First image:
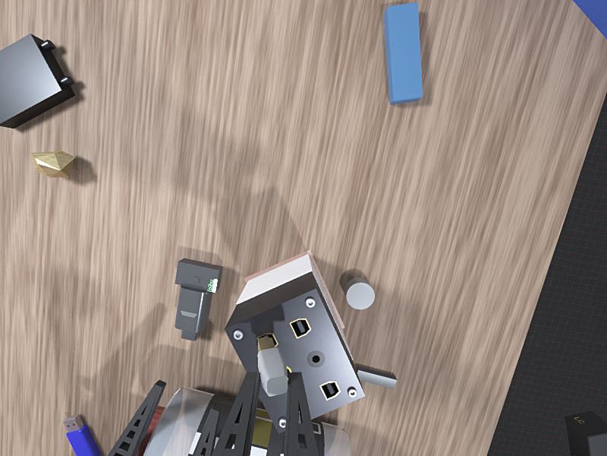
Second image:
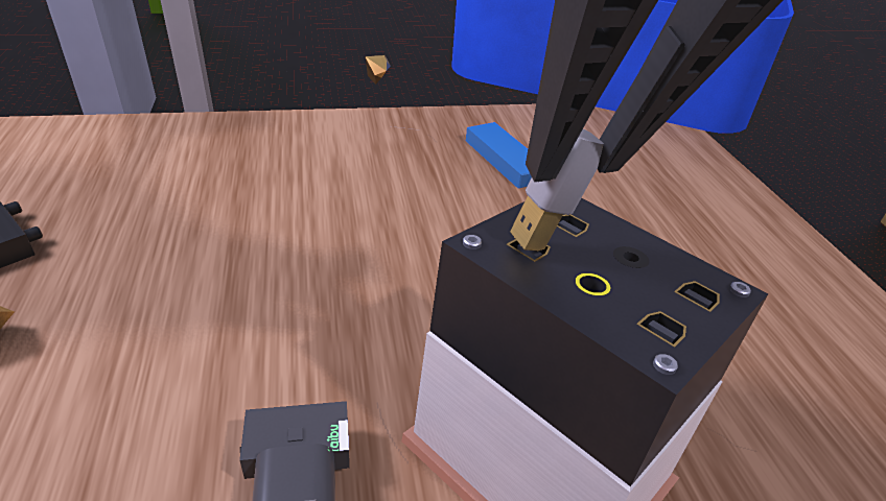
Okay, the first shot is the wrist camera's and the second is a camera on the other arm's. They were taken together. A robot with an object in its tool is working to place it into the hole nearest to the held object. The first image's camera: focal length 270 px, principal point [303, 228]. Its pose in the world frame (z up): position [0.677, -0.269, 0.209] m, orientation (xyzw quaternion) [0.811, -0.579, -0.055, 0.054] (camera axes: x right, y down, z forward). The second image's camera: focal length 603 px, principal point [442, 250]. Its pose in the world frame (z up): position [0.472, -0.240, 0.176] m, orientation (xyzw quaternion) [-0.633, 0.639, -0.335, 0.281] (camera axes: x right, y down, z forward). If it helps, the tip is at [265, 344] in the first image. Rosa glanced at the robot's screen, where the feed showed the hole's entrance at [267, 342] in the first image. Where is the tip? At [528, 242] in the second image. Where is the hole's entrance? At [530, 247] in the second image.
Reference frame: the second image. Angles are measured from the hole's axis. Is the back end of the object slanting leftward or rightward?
It slants rightward.
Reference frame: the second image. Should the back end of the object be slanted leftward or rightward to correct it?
It should be slanted leftward.
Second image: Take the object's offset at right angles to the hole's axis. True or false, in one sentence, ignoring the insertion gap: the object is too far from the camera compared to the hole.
False, it is not too far from the camera.
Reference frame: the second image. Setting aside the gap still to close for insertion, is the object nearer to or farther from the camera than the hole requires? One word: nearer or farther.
nearer
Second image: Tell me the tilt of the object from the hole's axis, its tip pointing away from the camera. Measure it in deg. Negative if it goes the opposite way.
-8
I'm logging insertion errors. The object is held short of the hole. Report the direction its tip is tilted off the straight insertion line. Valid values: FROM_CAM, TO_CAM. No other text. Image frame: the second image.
TO_CAM
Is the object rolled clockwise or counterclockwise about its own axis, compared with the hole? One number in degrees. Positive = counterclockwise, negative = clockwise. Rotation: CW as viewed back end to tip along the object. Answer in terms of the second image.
-23
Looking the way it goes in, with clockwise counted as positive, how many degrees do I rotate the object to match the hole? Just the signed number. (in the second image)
-23
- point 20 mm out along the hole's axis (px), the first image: [263, 366]
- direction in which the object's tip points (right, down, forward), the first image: [-0.30, -0.13, 0.95]
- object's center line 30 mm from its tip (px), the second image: [581, 138]
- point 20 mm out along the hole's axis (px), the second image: [546, 179]
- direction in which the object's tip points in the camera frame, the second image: [-0.35, 0.81, 0.47]
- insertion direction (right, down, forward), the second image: [-0.11, 0.81, 0.58]
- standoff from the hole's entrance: 2 mm
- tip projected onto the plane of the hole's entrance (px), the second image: [526, 248]
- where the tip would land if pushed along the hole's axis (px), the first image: [265, 342]
